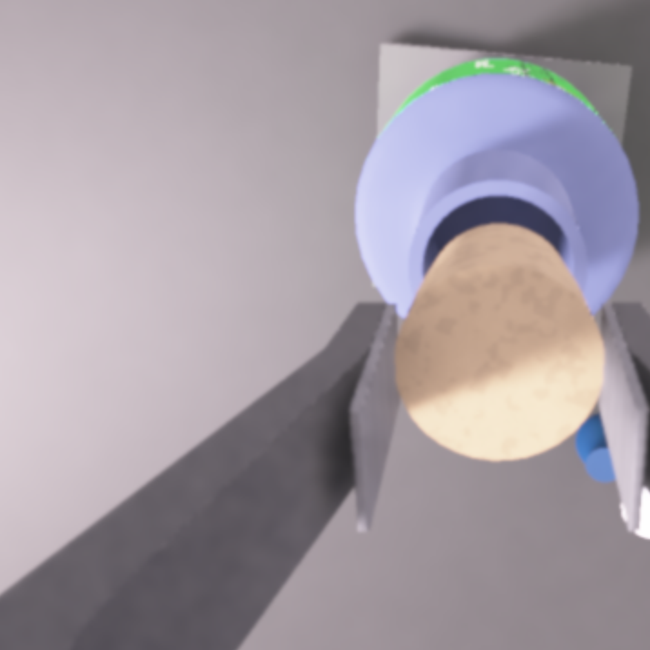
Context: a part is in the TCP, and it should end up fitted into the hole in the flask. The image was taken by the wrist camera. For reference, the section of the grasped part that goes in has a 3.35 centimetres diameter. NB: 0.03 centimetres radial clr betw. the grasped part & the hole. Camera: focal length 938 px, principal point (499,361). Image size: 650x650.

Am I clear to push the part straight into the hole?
Yes. It's lined up and straight, so push it straight in.
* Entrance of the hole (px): (498,270)
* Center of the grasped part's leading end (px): (499,293)
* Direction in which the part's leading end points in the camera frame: [0.00, -0.37, 0.93]
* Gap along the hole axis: 17.3 mm
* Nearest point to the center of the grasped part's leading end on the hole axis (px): (498,293)
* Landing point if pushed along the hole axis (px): (498,270)
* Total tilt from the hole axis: 0 degrees
